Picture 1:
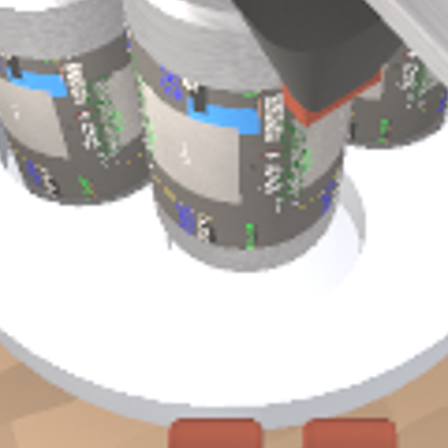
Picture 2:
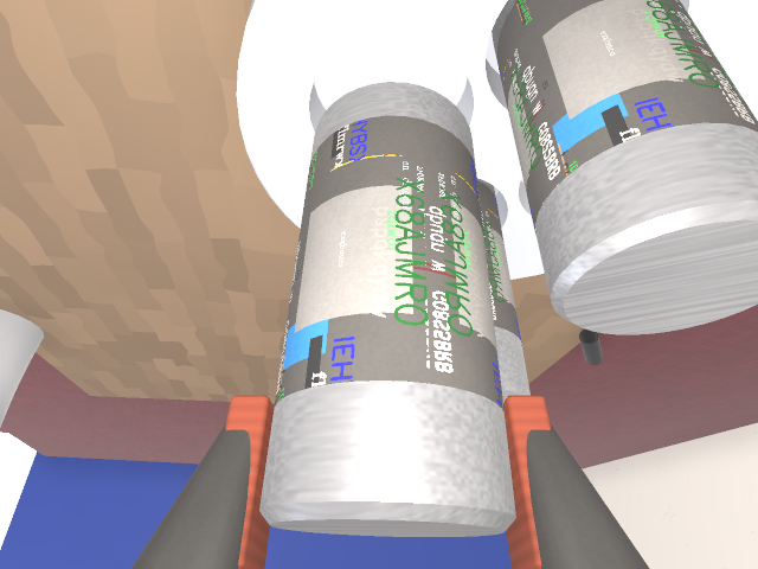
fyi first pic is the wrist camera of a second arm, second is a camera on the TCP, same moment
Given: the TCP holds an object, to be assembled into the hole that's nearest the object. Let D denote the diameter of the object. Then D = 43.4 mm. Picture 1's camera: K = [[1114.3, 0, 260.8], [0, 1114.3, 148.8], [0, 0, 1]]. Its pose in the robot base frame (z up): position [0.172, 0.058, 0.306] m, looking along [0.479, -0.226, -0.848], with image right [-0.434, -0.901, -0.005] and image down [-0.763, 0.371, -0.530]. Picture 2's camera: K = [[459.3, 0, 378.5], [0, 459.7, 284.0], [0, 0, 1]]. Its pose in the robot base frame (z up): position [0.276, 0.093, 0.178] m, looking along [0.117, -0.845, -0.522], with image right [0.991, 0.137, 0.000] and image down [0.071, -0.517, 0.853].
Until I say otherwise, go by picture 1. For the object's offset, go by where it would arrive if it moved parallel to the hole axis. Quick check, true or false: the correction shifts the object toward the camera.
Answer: False
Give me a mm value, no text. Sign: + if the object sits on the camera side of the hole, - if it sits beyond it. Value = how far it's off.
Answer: 2.9
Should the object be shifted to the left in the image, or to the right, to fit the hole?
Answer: It should be shifted to the right.
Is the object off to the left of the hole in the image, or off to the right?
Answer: It's off to the left.
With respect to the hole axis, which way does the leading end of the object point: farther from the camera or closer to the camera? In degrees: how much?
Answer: farther, 1°
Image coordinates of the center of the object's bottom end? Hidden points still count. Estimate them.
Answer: (246, 191)
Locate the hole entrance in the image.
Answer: (265, 221)
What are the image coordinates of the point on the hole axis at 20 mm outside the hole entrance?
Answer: (265, 181)
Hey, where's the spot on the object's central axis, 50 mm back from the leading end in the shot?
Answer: (245, 70)
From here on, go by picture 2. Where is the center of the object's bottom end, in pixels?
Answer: (392, 147)
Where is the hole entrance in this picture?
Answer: (391, 115)
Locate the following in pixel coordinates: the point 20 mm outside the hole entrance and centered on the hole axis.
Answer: (392, 161)
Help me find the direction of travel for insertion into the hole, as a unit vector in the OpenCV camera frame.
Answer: [0.00, -0.85, 0.52]
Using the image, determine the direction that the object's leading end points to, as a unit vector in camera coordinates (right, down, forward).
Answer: [0.03, -0.85, 0.52]
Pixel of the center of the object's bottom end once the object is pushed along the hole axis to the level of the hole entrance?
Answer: (391, 100)
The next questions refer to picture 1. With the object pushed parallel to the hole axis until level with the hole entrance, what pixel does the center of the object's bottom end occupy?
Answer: (247, 232)
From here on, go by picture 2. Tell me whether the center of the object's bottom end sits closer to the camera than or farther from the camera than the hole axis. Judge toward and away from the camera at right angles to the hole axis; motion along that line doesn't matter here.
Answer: closer
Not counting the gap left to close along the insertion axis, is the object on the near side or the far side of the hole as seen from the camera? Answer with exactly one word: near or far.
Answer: near
